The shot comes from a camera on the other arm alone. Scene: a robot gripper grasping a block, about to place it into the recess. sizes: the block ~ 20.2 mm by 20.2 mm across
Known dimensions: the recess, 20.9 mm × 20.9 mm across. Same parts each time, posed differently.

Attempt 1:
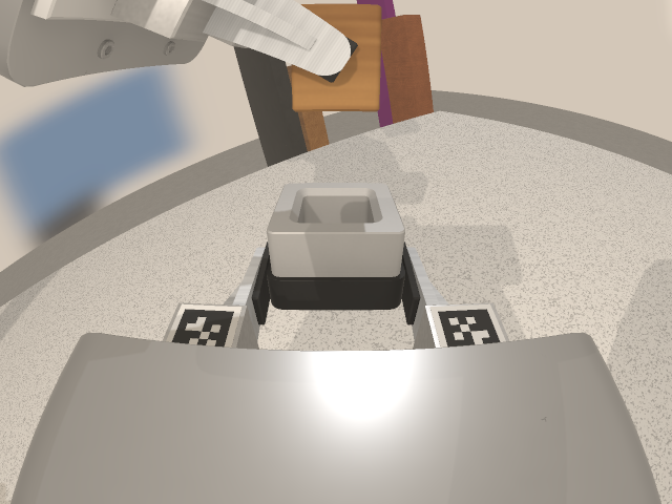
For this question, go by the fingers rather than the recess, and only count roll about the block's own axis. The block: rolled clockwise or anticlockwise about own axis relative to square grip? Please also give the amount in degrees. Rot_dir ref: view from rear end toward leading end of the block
0.0°
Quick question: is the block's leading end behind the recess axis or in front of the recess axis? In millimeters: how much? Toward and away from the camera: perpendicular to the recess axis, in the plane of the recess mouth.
0.0 mm
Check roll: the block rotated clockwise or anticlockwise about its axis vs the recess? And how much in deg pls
0.0°
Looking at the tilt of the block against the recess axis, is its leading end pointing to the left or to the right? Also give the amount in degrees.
0.0°
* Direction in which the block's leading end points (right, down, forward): [0.00, 0.84, 0.54]
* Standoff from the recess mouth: 27.8 mm

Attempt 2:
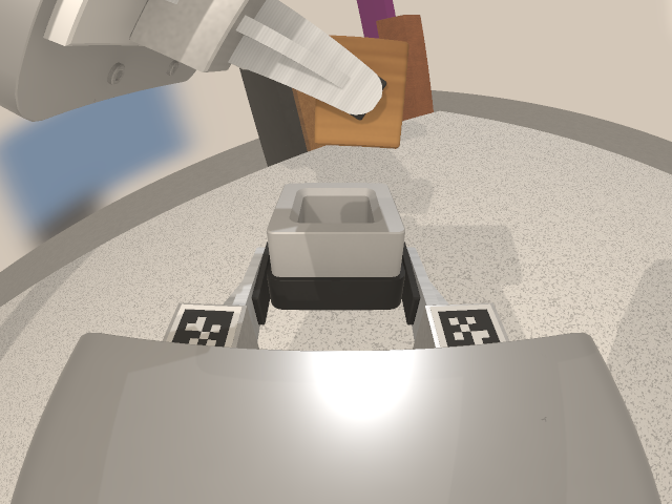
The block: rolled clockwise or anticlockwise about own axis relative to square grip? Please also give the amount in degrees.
Clockwise, 3.4°
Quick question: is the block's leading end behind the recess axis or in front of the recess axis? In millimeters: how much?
In front, 1.9 mm
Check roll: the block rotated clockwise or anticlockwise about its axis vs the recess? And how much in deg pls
Anticlockwise, 1.9°
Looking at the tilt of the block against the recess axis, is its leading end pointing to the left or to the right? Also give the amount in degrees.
Left, 2.5°
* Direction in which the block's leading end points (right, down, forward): [-0.04, 0.86, 0.52]
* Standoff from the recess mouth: 19.5 mm

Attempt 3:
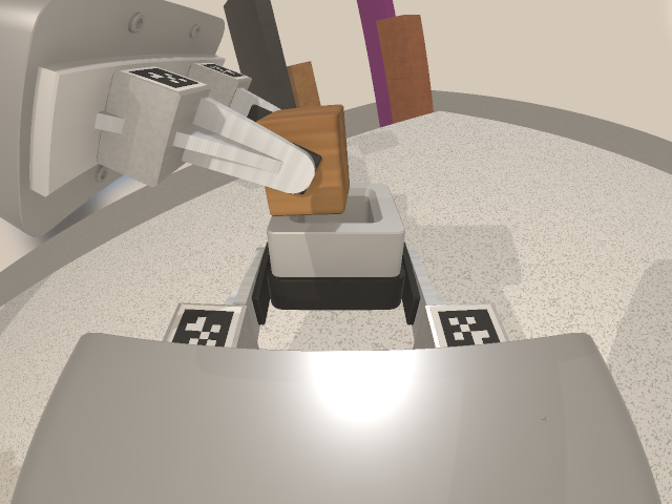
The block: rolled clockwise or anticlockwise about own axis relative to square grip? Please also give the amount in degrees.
Clockwise, 6.5°
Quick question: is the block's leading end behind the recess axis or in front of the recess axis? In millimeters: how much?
In front, 0.1 mm
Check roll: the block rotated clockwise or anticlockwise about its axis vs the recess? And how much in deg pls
Clockwise, 6.5°
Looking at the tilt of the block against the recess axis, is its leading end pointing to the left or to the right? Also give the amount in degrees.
Right, 5.0°
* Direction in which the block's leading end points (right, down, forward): [0.09, 0.84, 0.54]
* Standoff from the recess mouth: 1.1 mm

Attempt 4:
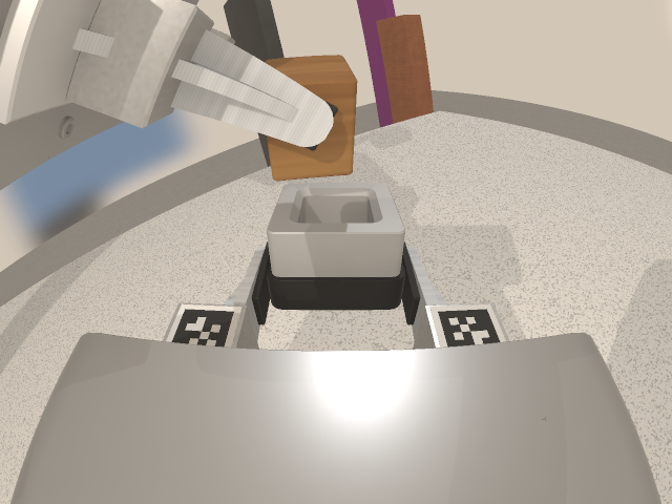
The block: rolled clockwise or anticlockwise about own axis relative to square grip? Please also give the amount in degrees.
Clockwise, 3.9°
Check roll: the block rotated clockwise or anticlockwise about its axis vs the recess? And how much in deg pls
Anticlockwise, 8.0°
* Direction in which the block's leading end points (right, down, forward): [-0.01, 0.63, 0.78]
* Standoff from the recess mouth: 14.0 mm

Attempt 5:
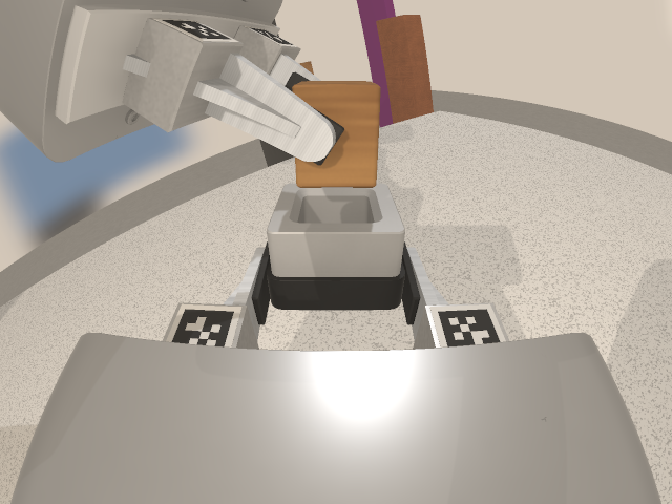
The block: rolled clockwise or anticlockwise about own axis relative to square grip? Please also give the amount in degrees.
Anticlockwise, 13.1°
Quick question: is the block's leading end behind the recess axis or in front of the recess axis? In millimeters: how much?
In front, 0.2 mm
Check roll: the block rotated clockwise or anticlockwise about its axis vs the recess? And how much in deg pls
0.0°
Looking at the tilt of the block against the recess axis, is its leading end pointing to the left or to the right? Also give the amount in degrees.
0.0°
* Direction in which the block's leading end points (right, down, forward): [0.00, 0.84, 0.54]
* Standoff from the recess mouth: 8.7 mm

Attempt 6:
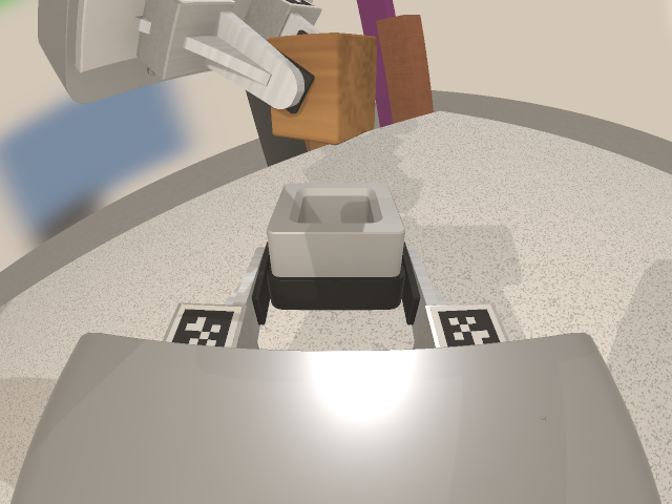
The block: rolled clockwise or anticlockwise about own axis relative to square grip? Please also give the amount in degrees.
0.0°
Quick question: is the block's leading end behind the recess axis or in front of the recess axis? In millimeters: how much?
Behind, 0.1 mm
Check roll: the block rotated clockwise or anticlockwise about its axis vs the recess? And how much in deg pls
Clockwise, 32.1°
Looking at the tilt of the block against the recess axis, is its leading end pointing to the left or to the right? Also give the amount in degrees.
Right, 0.3°
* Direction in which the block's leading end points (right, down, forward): [0.00, 0.81, 0.59]
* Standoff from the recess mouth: 21.1 mm

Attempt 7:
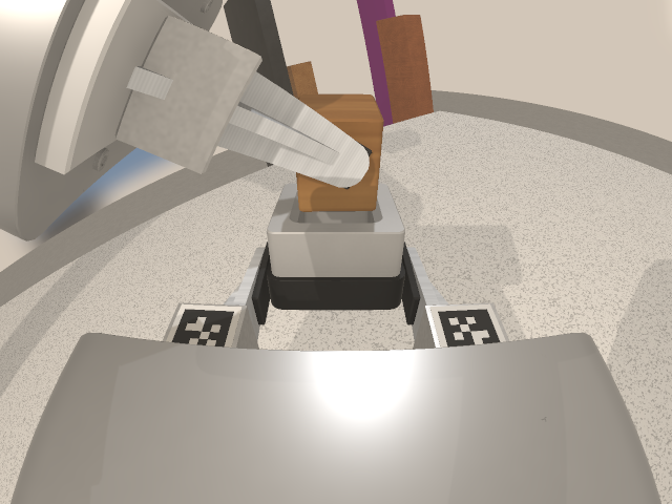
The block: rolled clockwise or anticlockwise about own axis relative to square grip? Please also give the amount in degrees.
Clockwise, 13.2°
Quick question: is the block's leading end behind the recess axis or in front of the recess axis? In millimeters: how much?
0.0 mm
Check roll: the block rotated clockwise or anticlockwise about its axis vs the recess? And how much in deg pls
Anticlockwise, 1.2°
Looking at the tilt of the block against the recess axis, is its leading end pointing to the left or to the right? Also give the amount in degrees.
Left, 0.1°
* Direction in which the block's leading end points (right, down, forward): [0.00, 0.71, 0.70]
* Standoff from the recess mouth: 3.8 mm

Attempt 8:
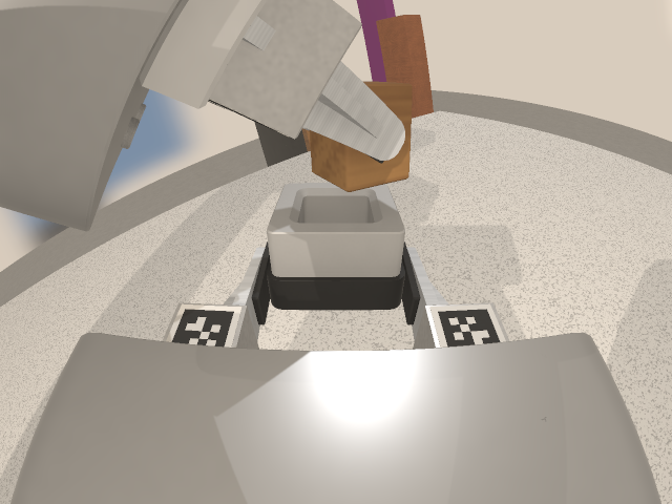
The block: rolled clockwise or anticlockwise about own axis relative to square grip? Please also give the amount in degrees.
0.0°
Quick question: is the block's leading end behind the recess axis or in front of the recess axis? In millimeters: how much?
In front, 0.1 mm
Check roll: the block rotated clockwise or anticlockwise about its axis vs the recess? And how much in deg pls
Anticlockwise, 30.1°
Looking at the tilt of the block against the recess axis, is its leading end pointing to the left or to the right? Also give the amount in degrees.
Right, 2.0°
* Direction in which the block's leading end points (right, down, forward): [0.03, 0.85, 0.53]
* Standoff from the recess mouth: 8.7 mm
